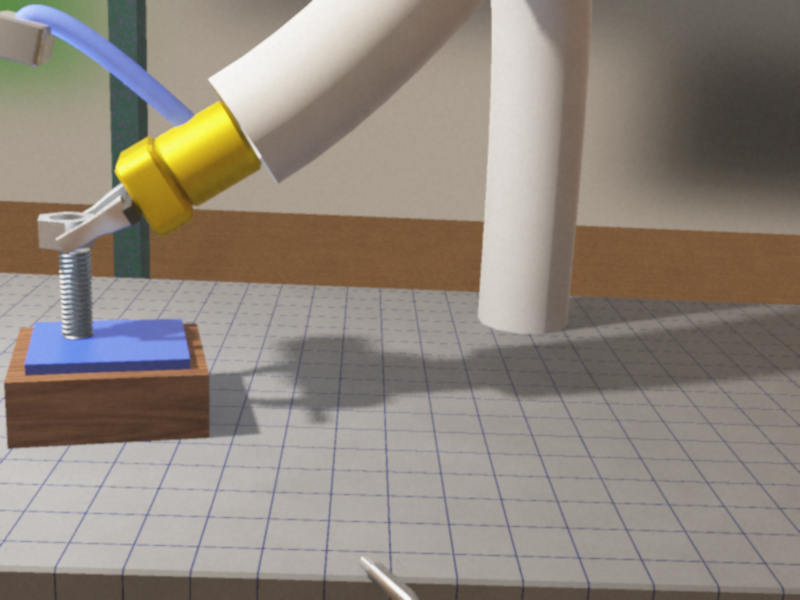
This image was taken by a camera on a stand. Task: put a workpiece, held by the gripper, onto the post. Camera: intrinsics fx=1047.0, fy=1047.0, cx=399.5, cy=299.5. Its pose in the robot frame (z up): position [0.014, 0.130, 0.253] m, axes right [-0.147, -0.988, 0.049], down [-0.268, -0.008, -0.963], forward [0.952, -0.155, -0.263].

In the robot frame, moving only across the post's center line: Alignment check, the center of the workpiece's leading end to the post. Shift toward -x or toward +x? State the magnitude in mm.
Unclear from this view: probably between 1 mm -x and 9 mm +x. A closer look or another angle would help.

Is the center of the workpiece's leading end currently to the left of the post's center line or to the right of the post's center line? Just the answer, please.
Left

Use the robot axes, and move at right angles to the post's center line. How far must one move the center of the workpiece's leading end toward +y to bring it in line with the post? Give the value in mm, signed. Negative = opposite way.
-4

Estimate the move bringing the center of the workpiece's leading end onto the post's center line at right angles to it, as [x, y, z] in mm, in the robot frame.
[1.4, -3.7, 0.0]

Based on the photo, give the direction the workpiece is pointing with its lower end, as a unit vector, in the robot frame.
[-0.01, -0.01, -1.00]

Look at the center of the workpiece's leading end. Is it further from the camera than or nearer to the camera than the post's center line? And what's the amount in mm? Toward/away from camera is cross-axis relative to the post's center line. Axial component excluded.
Hard to tell from this view: somewhere between 9 mm nearer and 3 mm further. I'd look again from closer, or from another side.

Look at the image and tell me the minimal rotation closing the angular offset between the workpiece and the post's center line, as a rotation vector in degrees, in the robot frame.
[1, -1, 0]
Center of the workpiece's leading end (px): (67, 244)
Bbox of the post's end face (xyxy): [59, 246, 89, 252]
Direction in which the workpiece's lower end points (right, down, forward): [-0.03, 0.97, 0.26]
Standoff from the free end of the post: 3 mm
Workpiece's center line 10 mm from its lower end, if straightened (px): (67, 228)
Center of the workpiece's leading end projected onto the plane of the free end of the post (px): (68, 249)
